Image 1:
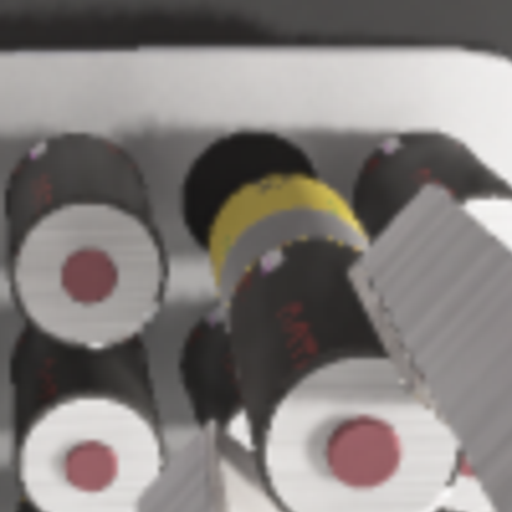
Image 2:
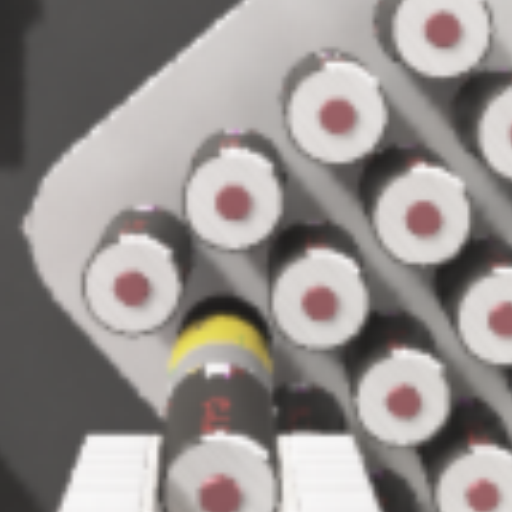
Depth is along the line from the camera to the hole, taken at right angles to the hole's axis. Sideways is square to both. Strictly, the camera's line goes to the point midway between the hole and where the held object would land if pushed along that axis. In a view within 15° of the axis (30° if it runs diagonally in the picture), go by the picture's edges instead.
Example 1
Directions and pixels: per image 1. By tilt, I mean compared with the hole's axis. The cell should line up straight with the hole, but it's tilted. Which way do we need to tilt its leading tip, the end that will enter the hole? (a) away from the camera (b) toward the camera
b
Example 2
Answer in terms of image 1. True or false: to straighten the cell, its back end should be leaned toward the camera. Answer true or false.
false
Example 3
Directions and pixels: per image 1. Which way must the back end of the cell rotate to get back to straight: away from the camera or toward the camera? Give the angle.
Away from the camera, 2°
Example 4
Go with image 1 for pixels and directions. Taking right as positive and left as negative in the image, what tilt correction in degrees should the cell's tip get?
-3°
